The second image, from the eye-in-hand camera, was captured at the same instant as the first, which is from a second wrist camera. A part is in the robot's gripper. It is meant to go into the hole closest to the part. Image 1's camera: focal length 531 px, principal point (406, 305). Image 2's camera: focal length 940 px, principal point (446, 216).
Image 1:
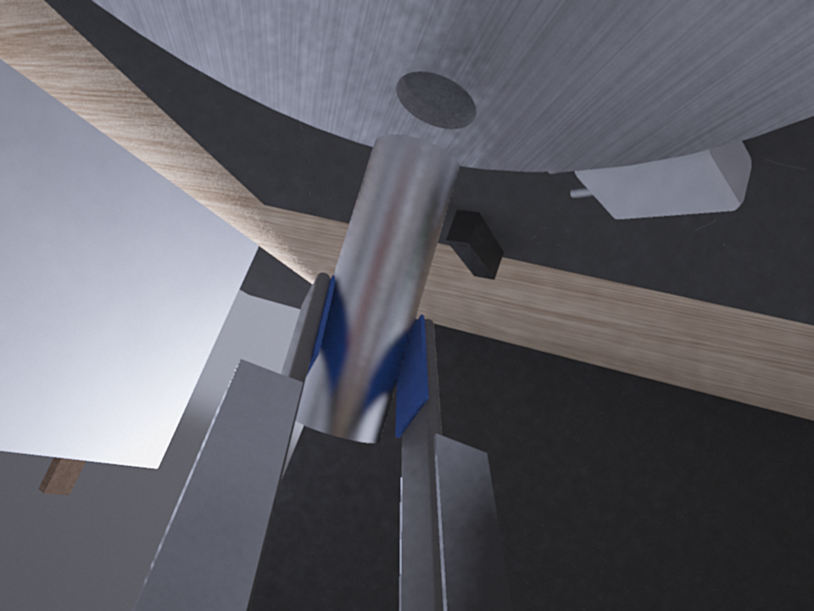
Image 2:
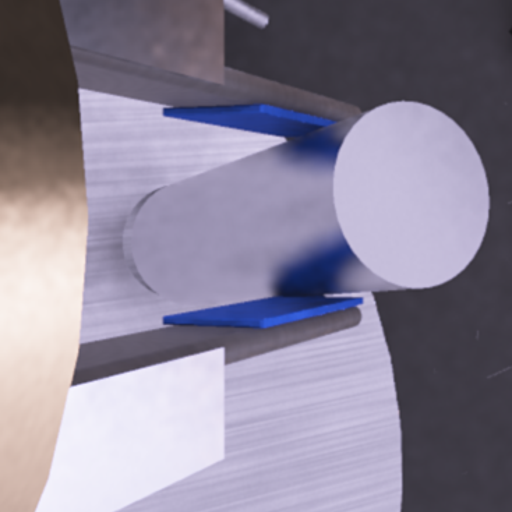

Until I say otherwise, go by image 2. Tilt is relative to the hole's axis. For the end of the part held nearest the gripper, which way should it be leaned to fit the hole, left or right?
left
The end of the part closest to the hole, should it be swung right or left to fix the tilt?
It should be swung right.
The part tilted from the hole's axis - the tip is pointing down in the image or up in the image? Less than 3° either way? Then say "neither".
Down
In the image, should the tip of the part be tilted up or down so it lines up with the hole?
up
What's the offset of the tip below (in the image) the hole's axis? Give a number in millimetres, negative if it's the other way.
-0.2
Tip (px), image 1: (416, 156)
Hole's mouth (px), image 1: (435, 102)
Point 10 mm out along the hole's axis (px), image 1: (425, 127)
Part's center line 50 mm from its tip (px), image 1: (371, 307)
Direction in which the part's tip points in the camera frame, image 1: [0.28, -0.96, 0.10]
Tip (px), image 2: (193, 242)
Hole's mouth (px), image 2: (181, 241)
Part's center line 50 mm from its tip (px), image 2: (297, 219)
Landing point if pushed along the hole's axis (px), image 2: (168, 240)
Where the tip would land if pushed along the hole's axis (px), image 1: (440, 97)
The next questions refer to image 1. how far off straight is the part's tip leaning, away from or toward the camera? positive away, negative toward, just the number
-7°
